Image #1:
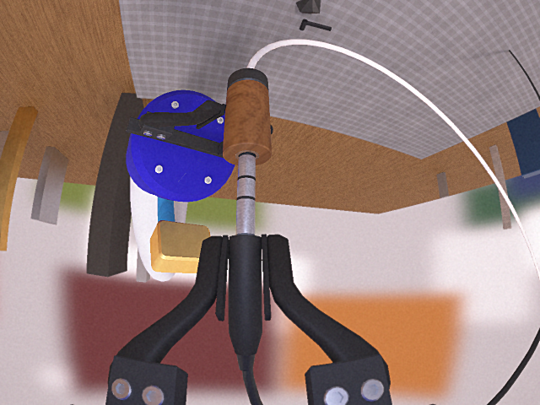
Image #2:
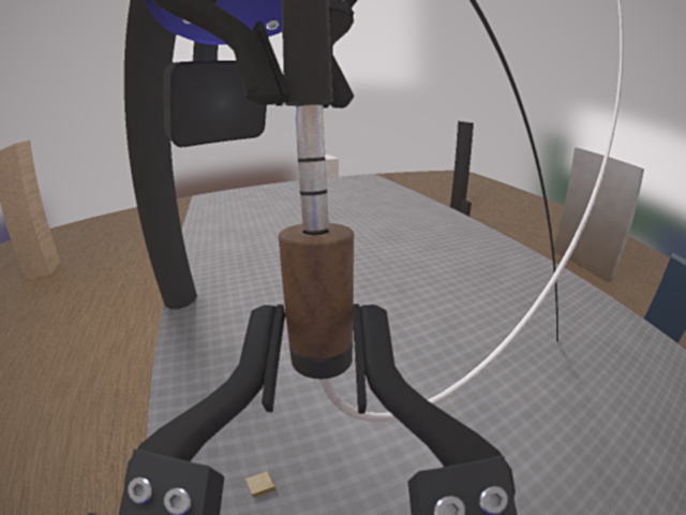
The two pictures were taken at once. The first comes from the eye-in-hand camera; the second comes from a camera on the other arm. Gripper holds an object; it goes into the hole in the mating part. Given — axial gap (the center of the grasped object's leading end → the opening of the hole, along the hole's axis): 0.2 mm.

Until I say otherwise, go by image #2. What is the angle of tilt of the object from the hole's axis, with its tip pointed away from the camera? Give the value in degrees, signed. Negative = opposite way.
0.1
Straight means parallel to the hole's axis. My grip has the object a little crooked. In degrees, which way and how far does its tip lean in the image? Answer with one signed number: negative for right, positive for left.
-2.1°
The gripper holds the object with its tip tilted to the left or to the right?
The tip is tilted to the right.
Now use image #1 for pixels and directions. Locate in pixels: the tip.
[247, 156]
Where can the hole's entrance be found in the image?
[247, 156]
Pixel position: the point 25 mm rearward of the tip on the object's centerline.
[245, 222]
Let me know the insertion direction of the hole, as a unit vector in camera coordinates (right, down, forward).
[-0.04, -0.95, 0.29]
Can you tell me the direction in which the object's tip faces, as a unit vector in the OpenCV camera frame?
[-0.01, -0.95, 0.31]
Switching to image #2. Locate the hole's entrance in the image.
[316, 231]
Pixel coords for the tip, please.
[316, 230]
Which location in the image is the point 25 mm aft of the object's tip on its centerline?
[309, 124]
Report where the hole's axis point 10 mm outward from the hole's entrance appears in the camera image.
[314, 190]
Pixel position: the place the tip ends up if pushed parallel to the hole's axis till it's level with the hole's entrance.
[316, 231]
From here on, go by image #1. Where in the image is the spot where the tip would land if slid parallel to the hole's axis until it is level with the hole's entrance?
[247, 156]
